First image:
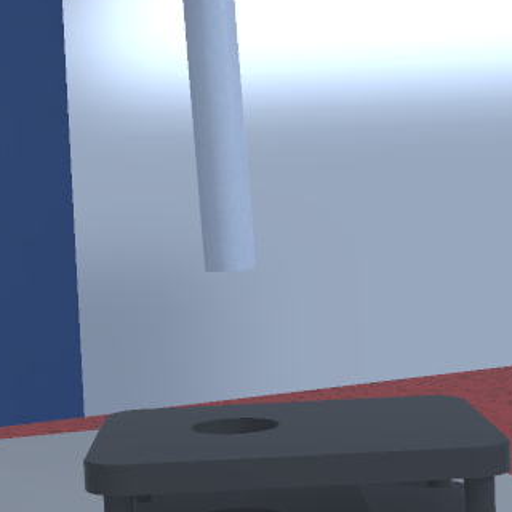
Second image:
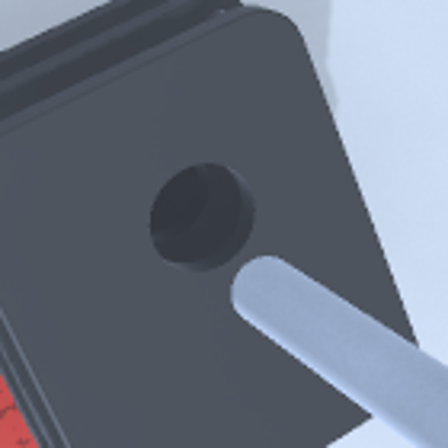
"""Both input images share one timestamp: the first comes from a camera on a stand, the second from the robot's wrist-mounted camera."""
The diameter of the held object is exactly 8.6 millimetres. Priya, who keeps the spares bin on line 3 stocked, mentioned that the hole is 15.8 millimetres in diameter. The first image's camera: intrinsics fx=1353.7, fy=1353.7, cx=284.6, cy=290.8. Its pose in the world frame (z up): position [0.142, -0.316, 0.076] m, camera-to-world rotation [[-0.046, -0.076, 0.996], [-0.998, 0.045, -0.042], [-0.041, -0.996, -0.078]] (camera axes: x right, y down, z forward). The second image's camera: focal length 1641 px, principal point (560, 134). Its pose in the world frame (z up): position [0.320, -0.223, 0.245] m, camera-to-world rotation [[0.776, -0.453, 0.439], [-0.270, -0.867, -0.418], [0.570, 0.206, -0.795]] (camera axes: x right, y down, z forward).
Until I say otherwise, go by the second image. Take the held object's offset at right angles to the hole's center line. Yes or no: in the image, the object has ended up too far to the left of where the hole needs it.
Yes

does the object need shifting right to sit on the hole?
yes

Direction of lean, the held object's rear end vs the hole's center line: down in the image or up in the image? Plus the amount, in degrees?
Up, 1°

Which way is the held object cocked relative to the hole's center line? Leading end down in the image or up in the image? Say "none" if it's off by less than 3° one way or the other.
none

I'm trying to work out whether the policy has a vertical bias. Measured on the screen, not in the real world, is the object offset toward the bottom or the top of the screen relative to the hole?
Bottom

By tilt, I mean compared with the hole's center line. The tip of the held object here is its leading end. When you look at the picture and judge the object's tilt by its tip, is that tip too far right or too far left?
The tip is too far right.
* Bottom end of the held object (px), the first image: (230, 268)
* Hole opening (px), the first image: (235, 425)
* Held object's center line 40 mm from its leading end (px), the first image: (211, 31)
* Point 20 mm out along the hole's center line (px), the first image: (230, 312)
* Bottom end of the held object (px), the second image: (263, 289)
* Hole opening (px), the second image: (203, 217)
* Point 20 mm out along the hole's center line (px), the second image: (263, 255)
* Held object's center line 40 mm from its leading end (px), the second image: (408, 390)
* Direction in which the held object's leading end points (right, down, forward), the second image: [-0.53, -0.19, 0.82]
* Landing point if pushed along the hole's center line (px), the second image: (179, 233)
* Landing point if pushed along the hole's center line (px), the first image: (237, 429)

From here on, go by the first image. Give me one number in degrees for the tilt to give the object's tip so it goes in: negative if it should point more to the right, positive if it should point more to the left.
+2°
